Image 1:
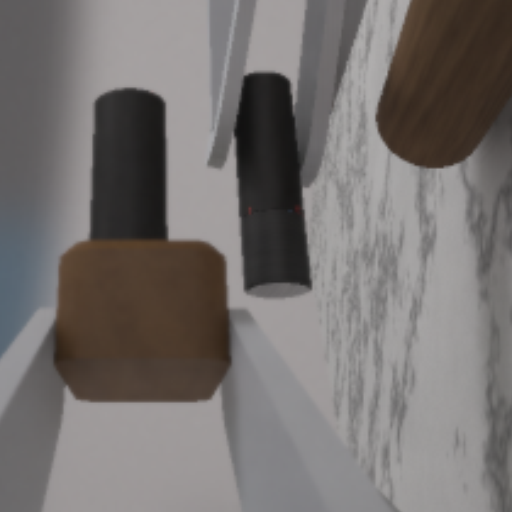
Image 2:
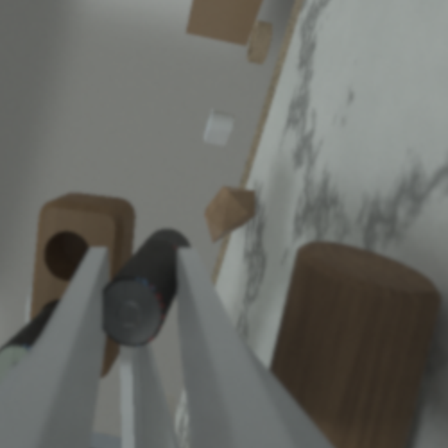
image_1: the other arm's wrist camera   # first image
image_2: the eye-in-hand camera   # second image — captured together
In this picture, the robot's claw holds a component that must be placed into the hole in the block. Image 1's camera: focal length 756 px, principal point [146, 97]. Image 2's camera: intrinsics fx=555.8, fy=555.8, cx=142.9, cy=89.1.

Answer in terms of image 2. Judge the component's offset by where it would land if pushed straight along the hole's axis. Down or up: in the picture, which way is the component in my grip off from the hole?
up
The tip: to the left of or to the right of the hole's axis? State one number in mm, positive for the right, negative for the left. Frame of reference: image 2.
+31.5
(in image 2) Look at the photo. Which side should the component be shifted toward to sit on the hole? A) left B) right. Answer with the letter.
A
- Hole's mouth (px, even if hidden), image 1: [130, 292]
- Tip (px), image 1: [278, 291]
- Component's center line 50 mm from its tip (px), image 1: [261, 85]
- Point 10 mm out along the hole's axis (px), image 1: [130, 244]
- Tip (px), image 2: [168, 252]
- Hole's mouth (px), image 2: [67, 255]
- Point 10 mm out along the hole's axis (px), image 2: [55, 264]
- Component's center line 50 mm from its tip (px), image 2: [129, 312]
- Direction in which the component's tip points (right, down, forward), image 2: [0.20, 0.04, 0.98]
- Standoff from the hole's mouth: 1.7 mm
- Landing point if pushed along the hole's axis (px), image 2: [168, 251]
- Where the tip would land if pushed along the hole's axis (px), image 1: [278, 299]
